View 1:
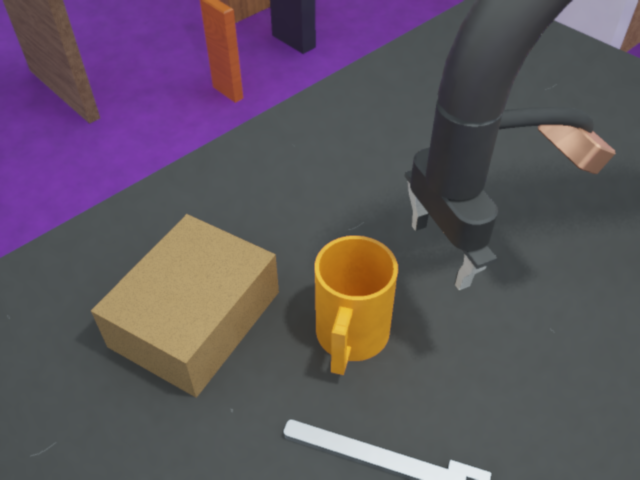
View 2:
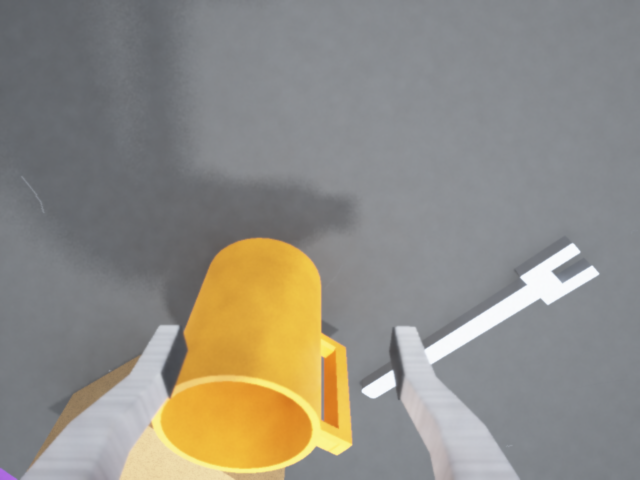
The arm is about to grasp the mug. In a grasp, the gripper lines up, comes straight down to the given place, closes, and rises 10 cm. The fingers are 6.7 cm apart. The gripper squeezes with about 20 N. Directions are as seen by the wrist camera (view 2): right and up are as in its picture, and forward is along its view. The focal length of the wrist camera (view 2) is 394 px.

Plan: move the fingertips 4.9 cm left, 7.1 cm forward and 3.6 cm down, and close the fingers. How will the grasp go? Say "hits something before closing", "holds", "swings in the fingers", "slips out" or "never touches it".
holds

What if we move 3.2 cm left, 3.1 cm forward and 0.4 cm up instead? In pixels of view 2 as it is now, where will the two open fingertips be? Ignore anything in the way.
[131, 308] and [297, 309]

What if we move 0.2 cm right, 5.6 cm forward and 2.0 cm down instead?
[230, 352] and [373, 353]

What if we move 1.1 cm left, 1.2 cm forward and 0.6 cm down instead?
[165, 346] and [352, 347]

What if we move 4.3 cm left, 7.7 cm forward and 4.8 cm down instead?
[153, 392] and [281, 393]

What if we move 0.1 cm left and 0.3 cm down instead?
[182, 348] and [388, 349]

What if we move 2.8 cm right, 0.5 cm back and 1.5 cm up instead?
[270, 293] and [485, 294]

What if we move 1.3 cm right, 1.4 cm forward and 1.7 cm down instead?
[234, 375] and [419, 376]
